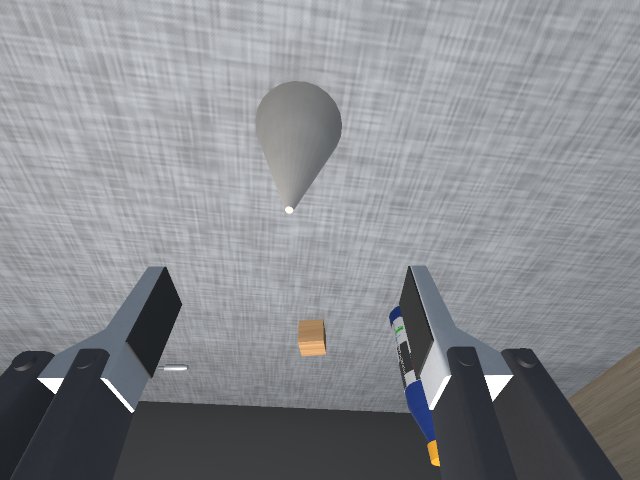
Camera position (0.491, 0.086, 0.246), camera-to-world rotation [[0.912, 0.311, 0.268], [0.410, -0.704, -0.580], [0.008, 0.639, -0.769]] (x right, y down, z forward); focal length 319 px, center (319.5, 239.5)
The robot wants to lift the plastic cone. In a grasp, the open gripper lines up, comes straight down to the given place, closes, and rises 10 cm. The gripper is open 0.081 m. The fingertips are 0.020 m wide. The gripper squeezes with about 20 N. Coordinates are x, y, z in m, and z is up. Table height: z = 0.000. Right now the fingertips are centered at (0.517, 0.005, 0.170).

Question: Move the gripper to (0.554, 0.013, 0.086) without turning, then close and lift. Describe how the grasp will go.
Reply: A finger hits the plastic cone on the way in.

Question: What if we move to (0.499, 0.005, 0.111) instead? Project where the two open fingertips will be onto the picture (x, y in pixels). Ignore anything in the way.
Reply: (178, 185) and (346, 184)

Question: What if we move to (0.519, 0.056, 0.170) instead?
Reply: (211, 168) and (517, 168)
